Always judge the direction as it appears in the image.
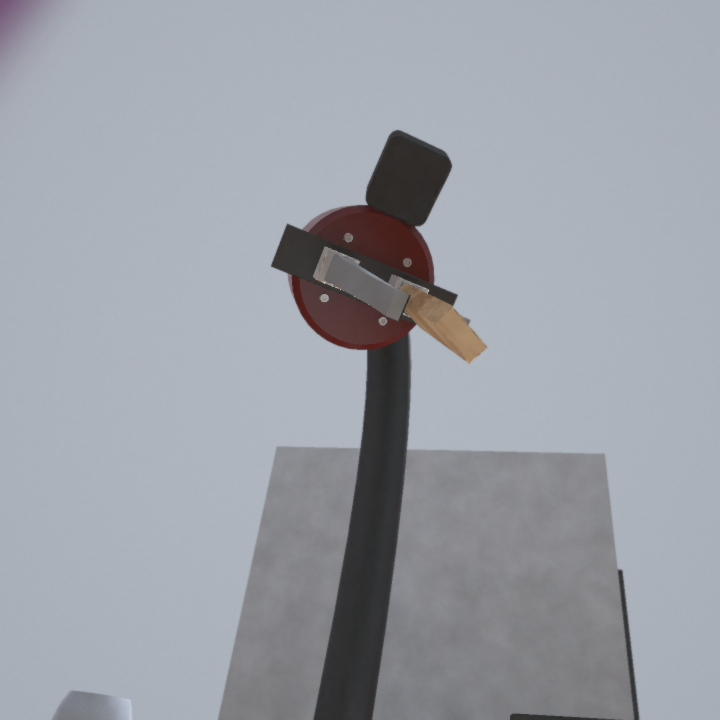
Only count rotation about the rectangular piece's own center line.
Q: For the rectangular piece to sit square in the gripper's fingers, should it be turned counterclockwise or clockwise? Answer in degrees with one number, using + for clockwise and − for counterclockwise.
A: -25
